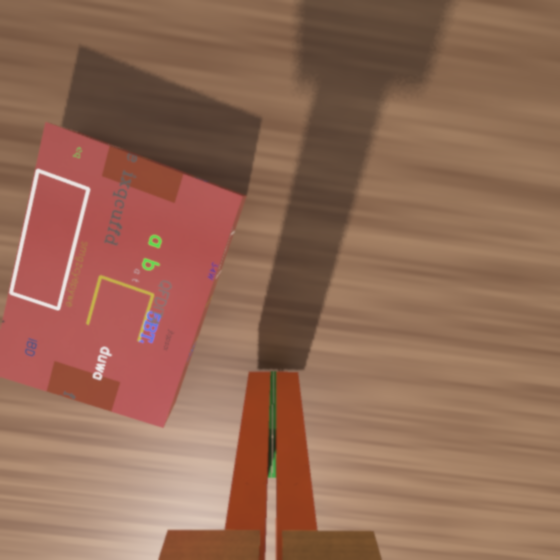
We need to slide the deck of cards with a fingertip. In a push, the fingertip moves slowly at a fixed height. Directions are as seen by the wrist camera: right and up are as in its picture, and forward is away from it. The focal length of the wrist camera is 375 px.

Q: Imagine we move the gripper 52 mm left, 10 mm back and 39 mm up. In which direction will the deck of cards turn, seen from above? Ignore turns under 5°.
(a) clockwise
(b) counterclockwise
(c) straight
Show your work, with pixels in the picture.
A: The push goes from (273, 391) to (136, 296).
In the picture, it goes mostly left.
The center of mass is at (120, 283).
The push's line passes through the center of mass.
Pushing left, through the center of mass, slides it with almost no turn.
Answer: c
